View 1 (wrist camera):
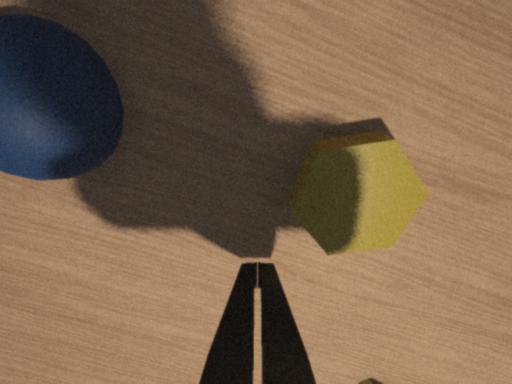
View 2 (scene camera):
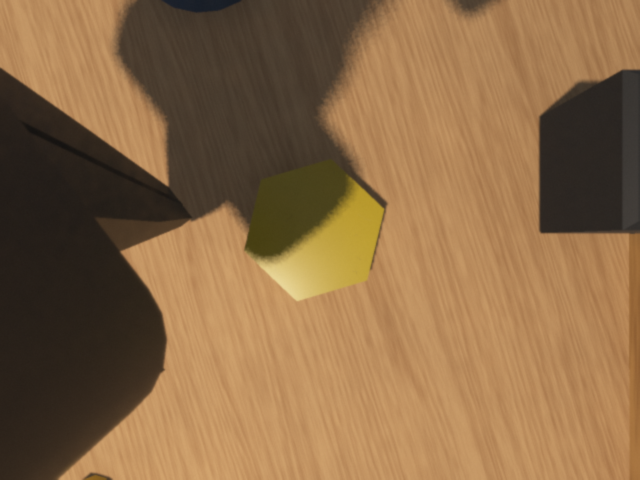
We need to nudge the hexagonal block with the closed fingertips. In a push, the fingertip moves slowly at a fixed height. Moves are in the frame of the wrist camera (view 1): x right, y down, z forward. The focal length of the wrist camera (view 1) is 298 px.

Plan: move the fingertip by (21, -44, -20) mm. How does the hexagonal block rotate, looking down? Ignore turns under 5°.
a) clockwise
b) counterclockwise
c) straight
a
